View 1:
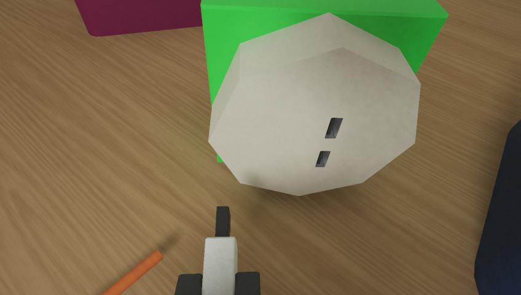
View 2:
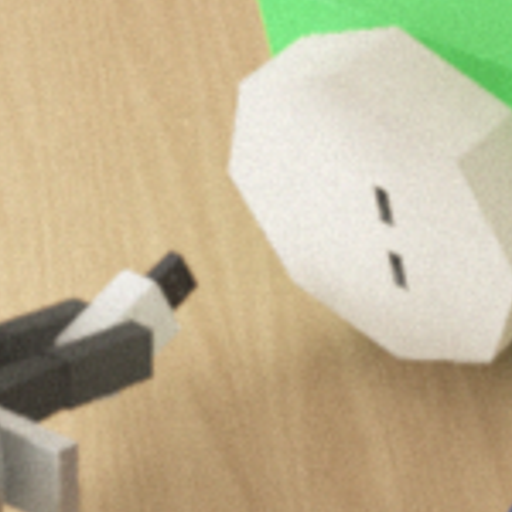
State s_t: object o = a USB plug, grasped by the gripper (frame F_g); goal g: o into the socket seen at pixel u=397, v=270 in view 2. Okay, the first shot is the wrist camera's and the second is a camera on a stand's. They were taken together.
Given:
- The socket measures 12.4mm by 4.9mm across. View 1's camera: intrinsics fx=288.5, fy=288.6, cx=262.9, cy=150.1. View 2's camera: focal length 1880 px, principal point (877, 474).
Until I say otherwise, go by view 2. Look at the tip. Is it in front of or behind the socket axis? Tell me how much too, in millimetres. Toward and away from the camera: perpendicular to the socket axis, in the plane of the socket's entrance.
Behind, 28.4 mm
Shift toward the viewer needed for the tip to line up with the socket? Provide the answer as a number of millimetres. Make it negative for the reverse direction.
+28.4
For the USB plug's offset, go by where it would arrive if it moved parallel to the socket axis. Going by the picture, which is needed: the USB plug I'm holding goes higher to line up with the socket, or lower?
lower
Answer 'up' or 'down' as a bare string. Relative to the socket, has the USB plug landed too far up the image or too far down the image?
up
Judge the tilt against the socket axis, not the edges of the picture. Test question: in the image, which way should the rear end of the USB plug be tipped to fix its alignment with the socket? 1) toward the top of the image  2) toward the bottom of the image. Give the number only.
1
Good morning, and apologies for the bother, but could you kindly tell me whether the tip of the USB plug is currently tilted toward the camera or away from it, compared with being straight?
Toward
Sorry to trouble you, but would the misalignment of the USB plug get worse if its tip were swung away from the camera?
No
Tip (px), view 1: (224, 211)
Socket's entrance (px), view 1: (322, 159)
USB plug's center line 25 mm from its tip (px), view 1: (221, 281)
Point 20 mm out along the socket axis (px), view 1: (330, 196)
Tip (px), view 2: (185, 267)
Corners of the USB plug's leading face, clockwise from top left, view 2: (169, 248), (182, 253), (200, 285), (187, 280)
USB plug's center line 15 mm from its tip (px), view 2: (145, 307)
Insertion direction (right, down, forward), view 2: [0.47, -0.63, 0.62]
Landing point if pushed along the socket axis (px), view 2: (259, 207)
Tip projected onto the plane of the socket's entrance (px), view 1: (226, 154)
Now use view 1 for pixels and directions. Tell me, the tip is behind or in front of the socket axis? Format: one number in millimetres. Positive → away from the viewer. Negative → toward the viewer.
-9.5
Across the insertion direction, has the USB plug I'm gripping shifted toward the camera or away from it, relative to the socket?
It has shifted toward the camera.
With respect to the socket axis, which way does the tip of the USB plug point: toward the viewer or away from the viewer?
Toward
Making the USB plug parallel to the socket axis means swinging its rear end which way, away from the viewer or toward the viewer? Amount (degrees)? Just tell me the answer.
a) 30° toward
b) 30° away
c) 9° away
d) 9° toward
d
